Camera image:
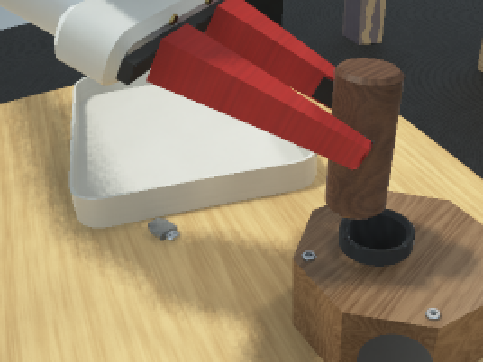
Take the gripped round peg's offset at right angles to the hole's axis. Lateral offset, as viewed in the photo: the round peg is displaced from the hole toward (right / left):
Left
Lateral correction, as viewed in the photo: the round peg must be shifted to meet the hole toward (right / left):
Right
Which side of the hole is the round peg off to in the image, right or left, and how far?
Left, 11 mm
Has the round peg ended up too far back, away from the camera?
No
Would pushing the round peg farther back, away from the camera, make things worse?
No
